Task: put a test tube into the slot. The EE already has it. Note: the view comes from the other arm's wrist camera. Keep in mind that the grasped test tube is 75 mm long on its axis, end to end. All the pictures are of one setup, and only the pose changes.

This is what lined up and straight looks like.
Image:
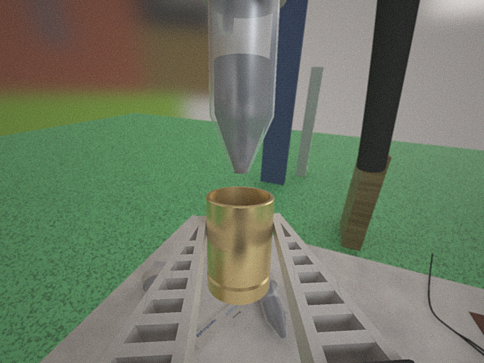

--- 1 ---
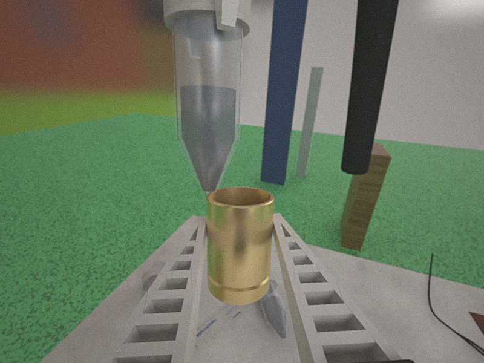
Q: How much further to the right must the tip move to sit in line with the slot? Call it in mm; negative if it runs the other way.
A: 13.4

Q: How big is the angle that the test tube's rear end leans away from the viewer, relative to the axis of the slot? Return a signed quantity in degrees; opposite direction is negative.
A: -2

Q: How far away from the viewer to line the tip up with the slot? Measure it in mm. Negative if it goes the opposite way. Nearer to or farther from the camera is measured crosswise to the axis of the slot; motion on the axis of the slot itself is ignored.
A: -3.5

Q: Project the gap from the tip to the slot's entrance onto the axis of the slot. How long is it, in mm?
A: 0.7 mm

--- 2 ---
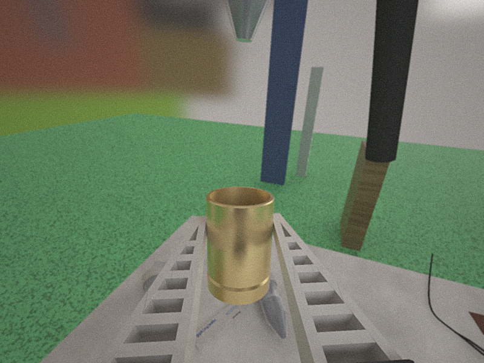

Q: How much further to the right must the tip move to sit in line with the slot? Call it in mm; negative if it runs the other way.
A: -0.2

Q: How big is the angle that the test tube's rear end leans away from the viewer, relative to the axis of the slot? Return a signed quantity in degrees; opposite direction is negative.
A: -7

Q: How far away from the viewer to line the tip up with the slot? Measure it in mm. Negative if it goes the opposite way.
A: -1.9

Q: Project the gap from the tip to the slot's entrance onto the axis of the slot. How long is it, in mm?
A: 59.1 mm

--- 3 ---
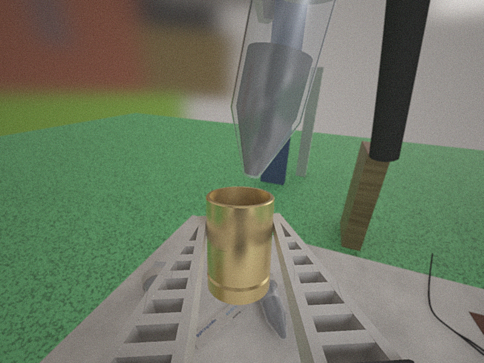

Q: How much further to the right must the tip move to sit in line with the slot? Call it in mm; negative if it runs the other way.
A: -4.1

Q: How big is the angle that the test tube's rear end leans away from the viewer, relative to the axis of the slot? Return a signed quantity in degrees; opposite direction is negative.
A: -4

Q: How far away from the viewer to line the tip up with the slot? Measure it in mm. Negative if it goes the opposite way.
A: 8.5

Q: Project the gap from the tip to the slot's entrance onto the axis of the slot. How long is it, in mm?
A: 10.6 mm

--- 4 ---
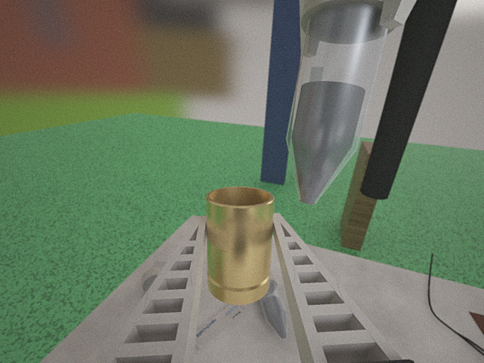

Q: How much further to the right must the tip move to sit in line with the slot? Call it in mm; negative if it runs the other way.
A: -26.9

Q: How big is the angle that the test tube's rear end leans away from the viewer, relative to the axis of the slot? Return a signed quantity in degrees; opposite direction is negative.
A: 3

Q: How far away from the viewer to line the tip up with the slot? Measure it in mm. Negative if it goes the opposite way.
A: 4.6

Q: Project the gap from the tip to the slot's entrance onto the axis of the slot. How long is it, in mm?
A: 0.6 mm

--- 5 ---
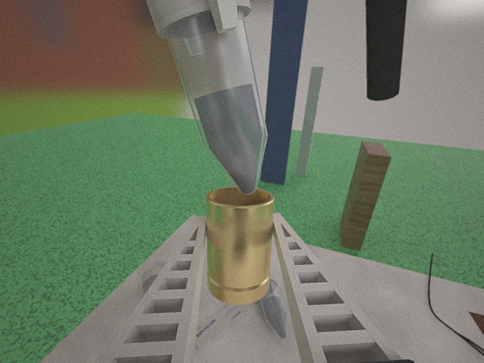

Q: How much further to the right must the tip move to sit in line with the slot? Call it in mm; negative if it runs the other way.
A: -3.7

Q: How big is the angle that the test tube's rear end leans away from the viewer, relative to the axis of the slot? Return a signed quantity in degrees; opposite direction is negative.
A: -12

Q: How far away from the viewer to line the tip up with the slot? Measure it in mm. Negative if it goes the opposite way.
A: -1.9

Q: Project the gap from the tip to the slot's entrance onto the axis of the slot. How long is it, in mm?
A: 1.2 mm

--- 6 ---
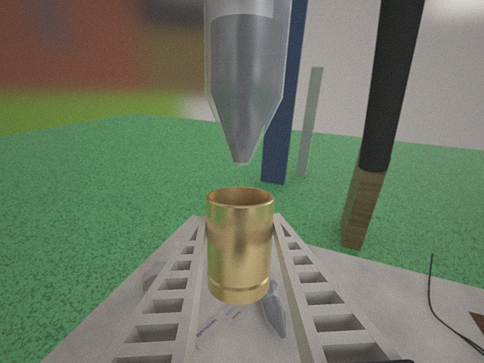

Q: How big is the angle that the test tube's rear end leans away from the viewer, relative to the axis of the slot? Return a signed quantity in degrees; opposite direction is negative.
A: -5

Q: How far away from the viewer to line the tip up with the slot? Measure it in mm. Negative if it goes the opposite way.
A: 12.0

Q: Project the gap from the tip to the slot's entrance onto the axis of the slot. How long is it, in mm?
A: 15.6 mm

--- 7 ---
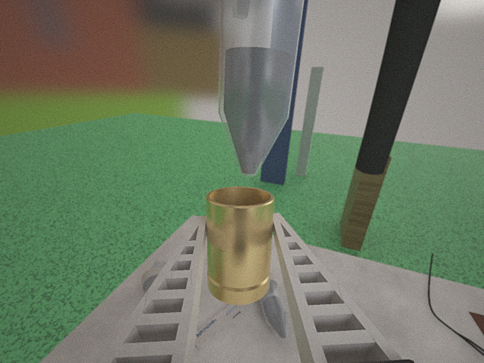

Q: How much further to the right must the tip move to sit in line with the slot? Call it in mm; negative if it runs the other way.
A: -3.2

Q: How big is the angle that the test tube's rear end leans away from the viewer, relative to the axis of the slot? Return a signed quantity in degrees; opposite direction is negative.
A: -7

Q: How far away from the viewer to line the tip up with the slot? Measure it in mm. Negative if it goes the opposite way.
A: 5.1

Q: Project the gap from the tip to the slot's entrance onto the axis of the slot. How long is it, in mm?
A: 10.4 mm
